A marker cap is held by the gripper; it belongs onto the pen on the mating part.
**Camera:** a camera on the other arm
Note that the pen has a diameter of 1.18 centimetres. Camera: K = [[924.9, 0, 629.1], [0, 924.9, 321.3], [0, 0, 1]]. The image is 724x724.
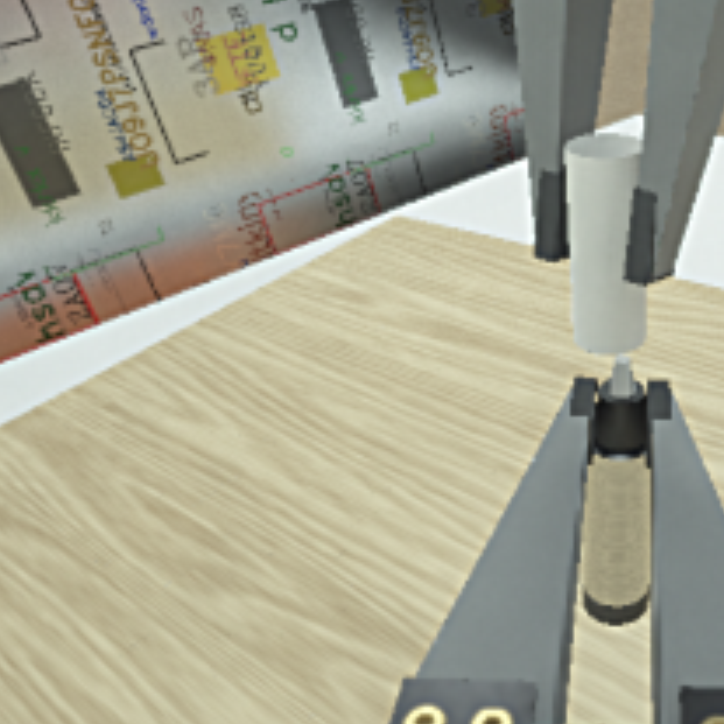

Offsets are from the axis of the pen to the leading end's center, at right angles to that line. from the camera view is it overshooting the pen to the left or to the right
to the left

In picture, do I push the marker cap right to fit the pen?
Yes

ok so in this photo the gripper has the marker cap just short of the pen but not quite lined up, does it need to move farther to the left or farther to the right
farther to the right

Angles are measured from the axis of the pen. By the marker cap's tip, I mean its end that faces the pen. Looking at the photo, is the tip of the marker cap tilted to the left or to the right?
To the right.

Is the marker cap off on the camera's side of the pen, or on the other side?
the camera's side

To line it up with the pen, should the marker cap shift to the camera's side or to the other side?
the other side
